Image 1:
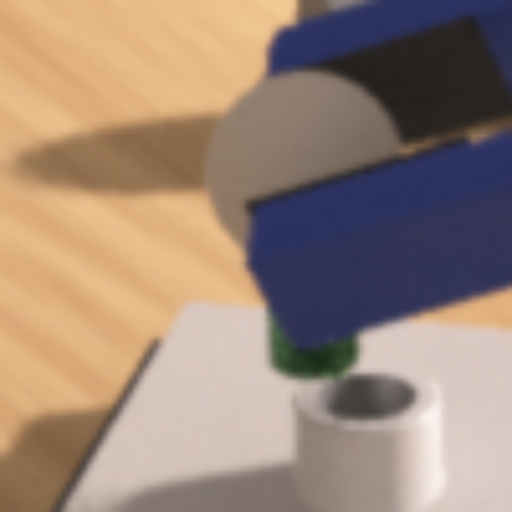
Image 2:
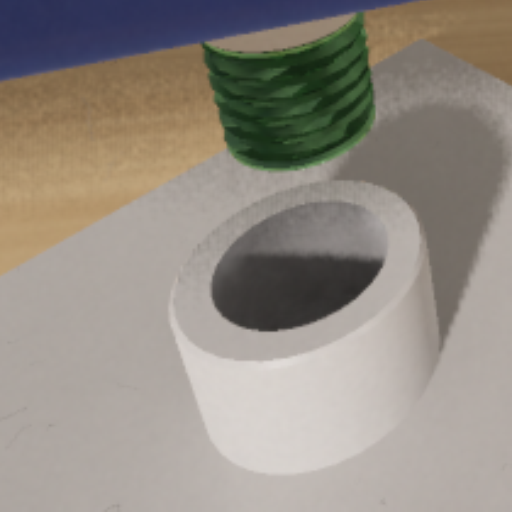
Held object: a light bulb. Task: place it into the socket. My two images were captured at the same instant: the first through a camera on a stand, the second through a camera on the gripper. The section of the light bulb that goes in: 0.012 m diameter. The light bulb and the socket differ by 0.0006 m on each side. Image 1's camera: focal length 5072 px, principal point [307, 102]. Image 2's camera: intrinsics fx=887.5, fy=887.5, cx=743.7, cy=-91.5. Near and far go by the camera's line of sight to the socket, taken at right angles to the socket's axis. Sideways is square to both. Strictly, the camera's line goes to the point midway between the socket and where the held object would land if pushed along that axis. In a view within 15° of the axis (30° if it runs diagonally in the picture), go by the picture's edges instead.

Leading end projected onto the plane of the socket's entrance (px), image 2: [318, 192]
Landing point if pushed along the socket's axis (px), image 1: [316, 413]
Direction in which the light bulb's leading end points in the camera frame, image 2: [-0.07, 0.90, 0.44]
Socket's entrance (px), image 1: [366, 396]
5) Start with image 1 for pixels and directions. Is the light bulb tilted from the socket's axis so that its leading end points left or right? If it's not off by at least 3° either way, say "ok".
ok
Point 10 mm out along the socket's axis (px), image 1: [364, 328]
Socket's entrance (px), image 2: [302, 260]
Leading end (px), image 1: [314, 361]
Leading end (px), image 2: [304, 127]
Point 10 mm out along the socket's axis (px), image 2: [281, 168]
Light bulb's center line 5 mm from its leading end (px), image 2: [295, 79]
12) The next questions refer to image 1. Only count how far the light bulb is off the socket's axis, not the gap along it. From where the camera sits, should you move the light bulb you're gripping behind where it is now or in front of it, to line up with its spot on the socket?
Behind
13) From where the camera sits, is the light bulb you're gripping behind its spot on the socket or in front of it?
In front
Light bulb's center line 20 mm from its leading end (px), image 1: [307, 221]
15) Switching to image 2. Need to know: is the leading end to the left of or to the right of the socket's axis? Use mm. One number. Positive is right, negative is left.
2.2
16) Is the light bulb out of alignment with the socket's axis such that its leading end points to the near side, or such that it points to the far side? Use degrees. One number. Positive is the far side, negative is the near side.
-0.6
